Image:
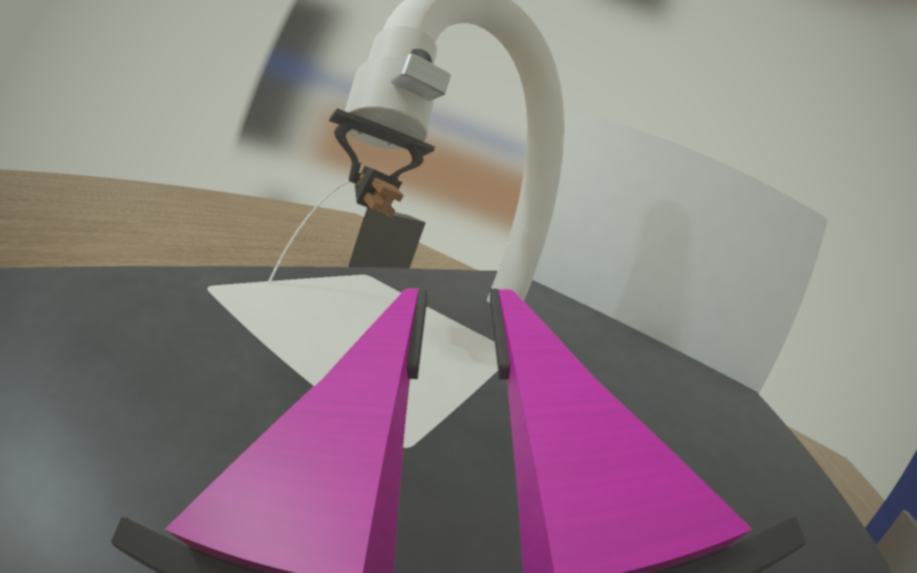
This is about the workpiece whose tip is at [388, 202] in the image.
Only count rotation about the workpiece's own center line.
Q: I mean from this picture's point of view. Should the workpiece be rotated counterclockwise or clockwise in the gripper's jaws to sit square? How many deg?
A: Counterclockwise, 6 degrees

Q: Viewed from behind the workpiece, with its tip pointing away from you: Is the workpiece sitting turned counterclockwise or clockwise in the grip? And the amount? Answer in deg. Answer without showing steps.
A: Counterclockwise, 6 degrees
